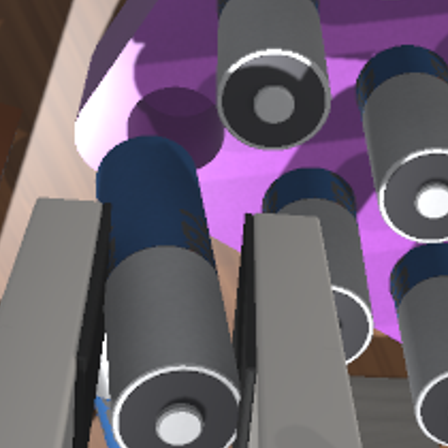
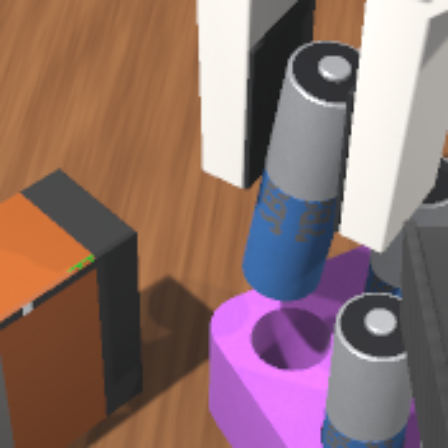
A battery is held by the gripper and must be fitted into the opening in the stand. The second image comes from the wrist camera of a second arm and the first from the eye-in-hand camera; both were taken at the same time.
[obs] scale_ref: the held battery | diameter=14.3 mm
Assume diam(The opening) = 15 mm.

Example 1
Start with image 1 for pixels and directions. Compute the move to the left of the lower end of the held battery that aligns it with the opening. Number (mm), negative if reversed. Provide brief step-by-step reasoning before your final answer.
Tip at [146, 178], opening at [175, 131]
Gap along the axis ≈ 16.2 mm
Pushed straight in, it lands at [153, 124]
Its miss has a component of 23.4 px to the left
Scale that way ≈ 6.58 px/mm
Offset = 23.4 / 6.58 = 3.6 mm
Answer: -3.6
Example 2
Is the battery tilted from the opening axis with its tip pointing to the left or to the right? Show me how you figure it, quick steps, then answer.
Tip at [146, 178]
50 mm back along its center line: [178, 420]
If it were straight, that would be at [116, 419]
The difference has a component of 61.8 px to the right
At about 9.48 px/mm, that's 61.8 / 9.48 = 6.5 mm
Its rear end leans asin(6.5 / 50) = 7° that way, so its tip points to the left
Answer: left
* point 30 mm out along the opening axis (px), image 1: [166, 239]
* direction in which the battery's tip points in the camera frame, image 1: [-0.13, -0.43, 0.89]
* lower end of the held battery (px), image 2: [281, 270]
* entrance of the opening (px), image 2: [291, 338]
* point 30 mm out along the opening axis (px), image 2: [300, 228]
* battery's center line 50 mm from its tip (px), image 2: [334, 71]
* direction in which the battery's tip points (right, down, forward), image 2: [-0.16, 0.64, 0.76]
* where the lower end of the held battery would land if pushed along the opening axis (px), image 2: [277, 327]
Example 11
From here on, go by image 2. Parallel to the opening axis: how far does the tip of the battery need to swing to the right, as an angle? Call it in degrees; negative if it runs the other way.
7
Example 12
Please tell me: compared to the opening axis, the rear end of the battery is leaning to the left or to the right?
right
